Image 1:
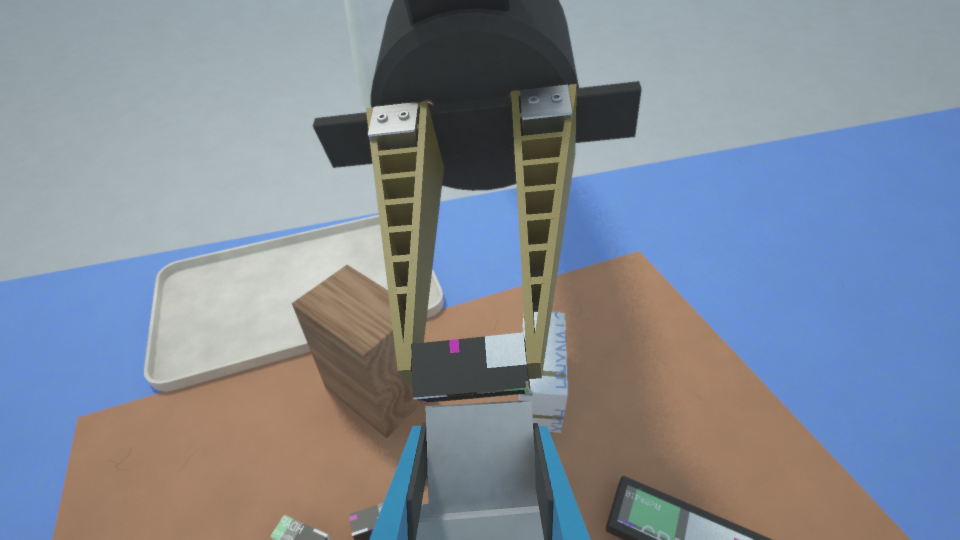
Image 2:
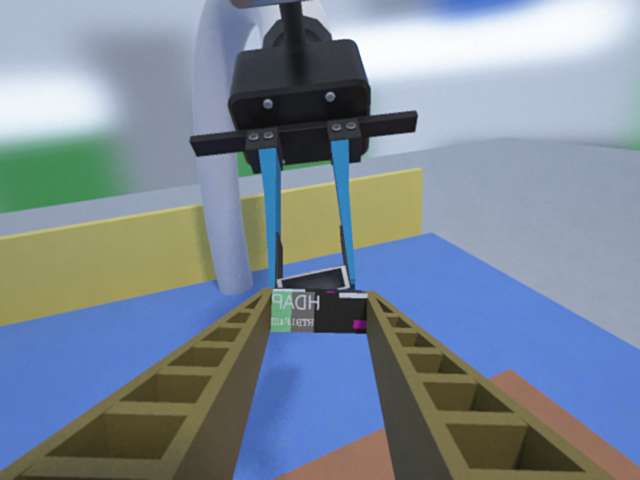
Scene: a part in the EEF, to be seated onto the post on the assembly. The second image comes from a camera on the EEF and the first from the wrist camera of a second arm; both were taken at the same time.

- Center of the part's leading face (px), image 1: [473, 396]
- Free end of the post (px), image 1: [477, 403]
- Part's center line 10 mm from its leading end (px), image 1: [471, 359]
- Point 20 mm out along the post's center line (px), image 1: [473, 325]
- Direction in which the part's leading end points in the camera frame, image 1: [0.07, 0.94, -0.34]
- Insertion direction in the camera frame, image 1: [0.05, 0.98, -0.20]
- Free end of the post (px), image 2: [313, 283]
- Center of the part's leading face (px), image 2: [318, 306]
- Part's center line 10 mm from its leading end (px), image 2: [319, 310]
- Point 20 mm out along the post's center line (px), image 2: [312, 278]
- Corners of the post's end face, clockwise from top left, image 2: [276, 279], [344, 265], [349, 287], [280, 302]
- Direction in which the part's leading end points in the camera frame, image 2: [-0.04, 0.06, 1.00]
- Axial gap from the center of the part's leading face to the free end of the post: 1.6 mm
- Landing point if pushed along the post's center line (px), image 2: [318, 306]
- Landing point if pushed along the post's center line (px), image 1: [474, 402]
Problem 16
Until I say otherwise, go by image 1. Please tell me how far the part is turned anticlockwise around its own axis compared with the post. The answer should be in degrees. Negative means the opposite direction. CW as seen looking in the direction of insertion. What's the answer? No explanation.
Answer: -13.5
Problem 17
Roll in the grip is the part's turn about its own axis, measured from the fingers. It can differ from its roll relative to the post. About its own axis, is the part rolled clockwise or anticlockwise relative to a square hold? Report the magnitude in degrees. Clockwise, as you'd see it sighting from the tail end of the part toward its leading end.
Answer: Clockwise, 0.2°
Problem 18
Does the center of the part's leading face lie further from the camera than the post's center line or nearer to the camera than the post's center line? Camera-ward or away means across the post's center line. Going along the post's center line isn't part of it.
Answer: Further
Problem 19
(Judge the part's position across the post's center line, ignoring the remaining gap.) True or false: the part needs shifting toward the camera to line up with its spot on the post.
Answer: True
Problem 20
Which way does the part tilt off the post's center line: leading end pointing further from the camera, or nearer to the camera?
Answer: Nearer
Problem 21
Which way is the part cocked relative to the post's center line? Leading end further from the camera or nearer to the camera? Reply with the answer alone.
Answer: Nearer
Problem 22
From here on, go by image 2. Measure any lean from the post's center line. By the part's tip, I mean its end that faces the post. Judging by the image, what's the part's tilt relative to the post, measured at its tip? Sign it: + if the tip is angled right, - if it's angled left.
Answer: -2.0°
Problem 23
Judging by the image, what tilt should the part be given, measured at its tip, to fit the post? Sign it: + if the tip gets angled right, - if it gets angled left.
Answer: 2.0°
